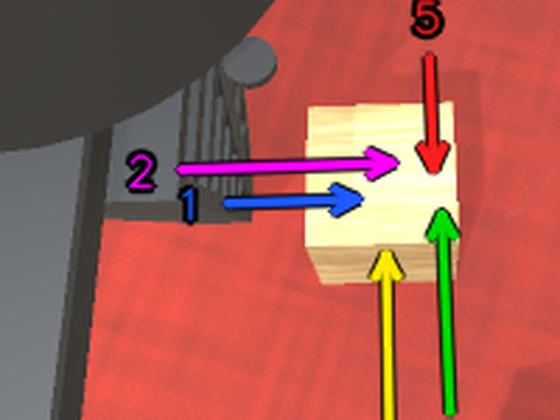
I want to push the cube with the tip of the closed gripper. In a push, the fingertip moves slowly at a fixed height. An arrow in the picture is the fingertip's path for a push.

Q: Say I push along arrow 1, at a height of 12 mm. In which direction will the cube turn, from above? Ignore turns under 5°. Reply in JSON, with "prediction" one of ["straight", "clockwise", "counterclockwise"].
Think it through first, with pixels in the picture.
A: The push goes from (227, 203) to (356, 199).
In the picture, it goes mostly right.
The center of mass is at (384, 197).
The push's line passes through the center of mass.
Pushing right, through the center of mass, slides it with almost no turn.
Answer: {"prediction": "straight"}
